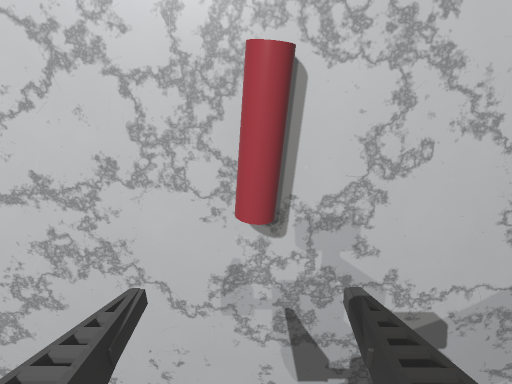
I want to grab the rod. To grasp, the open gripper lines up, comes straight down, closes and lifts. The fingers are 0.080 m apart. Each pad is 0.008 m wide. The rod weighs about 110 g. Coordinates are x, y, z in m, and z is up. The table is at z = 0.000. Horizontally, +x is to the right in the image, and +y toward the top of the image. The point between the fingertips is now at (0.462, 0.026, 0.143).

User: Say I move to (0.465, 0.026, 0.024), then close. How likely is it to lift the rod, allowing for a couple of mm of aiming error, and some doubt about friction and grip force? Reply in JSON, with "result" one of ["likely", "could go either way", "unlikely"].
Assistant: {"result": "could go either way"}

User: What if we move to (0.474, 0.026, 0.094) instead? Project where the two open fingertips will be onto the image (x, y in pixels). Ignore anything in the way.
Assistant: (199, 236) and (342, 234)

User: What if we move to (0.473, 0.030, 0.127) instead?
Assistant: (182, 266) and (360, 264)

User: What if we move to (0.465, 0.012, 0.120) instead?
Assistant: (173, 286) and (334, 285)
